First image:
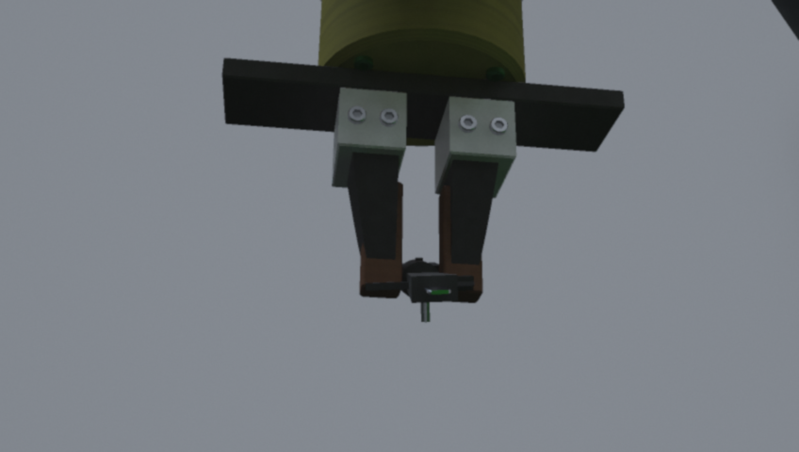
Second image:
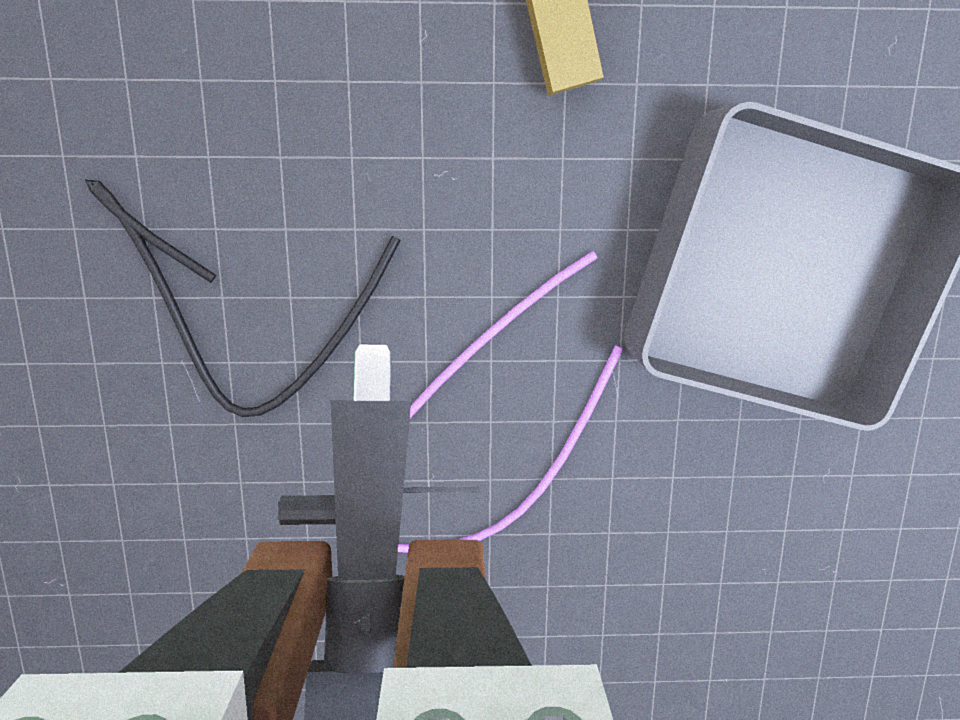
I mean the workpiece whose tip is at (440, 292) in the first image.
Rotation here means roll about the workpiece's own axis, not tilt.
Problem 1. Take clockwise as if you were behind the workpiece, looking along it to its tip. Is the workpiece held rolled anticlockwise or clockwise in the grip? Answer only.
Clockwise
